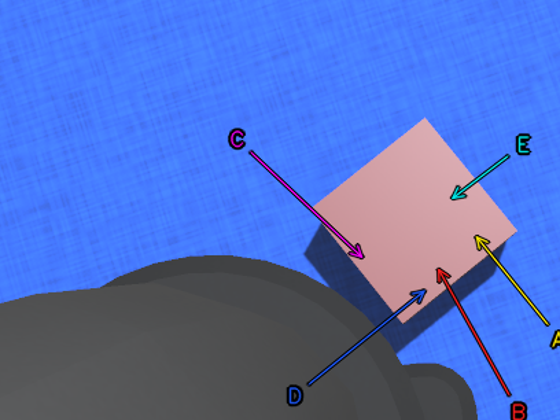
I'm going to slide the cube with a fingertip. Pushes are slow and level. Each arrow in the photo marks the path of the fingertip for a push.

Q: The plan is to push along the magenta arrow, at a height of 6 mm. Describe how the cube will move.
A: It slides, and turns counterclockwise by about 25° (seen from above).
